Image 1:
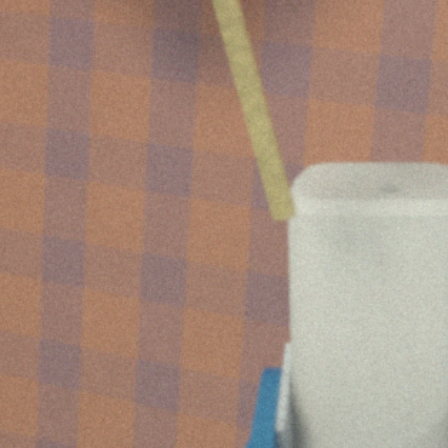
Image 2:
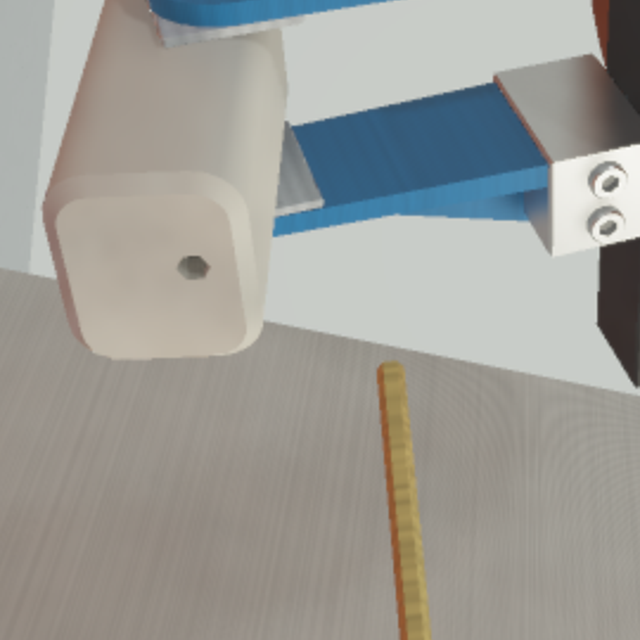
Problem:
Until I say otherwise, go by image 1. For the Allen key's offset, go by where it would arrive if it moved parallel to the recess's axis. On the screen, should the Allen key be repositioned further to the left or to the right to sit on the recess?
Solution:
It should be repositioned further to the right.
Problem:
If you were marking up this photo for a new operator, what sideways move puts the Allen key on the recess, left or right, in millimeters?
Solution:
Right, 14 mm
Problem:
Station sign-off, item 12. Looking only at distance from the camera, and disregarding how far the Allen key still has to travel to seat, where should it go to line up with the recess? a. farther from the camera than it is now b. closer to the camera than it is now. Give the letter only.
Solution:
a
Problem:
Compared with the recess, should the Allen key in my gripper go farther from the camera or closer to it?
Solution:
It should go farther from the camera.
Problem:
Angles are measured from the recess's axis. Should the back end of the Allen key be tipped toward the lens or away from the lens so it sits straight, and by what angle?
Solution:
Away from the lens, 4°
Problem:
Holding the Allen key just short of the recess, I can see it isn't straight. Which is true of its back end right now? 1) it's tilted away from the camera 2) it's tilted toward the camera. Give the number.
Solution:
2
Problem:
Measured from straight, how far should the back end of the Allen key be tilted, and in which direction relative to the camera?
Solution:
4°, away from the camera
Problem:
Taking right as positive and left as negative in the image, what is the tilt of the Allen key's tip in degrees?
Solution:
13°
